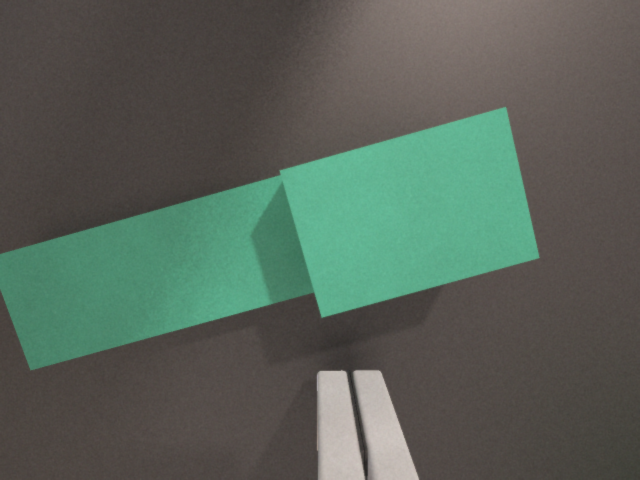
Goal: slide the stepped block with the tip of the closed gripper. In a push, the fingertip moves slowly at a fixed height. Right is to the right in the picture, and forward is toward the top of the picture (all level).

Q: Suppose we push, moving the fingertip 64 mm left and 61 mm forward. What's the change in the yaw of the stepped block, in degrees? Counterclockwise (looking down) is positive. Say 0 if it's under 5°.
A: -38
